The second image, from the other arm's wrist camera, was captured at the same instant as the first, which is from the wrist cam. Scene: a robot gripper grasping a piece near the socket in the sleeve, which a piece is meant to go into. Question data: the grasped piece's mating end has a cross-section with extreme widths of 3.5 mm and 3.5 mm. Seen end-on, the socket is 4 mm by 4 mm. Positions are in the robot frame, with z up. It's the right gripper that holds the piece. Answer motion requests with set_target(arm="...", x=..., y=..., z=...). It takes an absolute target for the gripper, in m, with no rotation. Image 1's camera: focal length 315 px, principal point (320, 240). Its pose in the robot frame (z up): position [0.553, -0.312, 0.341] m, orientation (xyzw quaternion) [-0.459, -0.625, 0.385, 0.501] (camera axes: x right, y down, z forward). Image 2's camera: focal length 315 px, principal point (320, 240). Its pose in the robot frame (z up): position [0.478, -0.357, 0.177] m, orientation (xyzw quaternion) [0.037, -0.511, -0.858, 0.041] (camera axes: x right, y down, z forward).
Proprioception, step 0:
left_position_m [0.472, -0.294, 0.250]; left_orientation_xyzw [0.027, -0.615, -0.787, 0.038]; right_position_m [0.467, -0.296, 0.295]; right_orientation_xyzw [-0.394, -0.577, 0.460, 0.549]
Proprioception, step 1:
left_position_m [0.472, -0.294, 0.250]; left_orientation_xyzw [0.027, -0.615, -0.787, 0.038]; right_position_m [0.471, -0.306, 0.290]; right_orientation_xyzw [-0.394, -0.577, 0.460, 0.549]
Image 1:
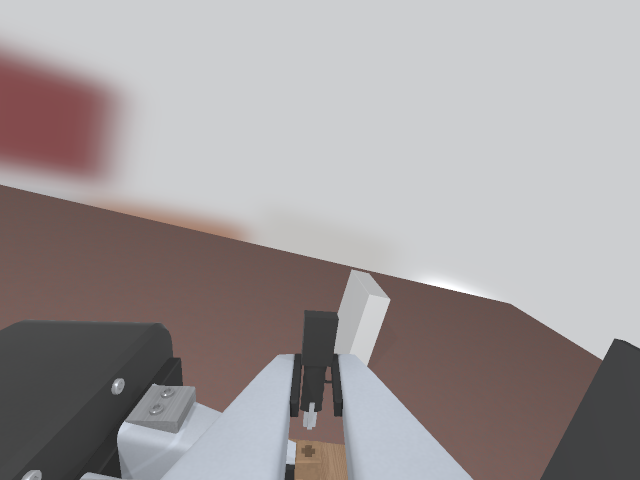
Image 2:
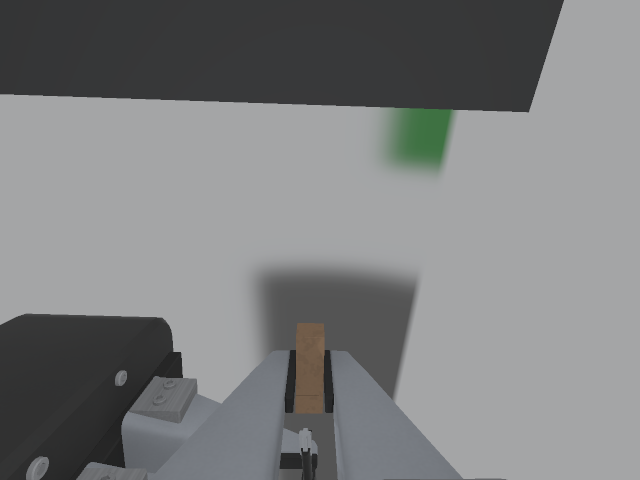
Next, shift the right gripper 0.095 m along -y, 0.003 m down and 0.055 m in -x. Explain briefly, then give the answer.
Now at [0.471, -0.306, 0.290]
Move by [-0.055, -0.095, -0.003]
x: 0.471 - 0.055 = 0.416
y: -0.306 - 0.095 = -0.401
z: 0.290 - 0.003 = 0.287
Answer: set_target(arm="right", x=0.416, y=-0.401, z=0.287)
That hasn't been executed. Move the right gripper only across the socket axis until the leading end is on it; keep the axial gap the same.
set_target(arm="right", x=0.470, y=-0.306, z=0.290)
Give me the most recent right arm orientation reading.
[-0.394, -0.577, 0.460, 0.549]
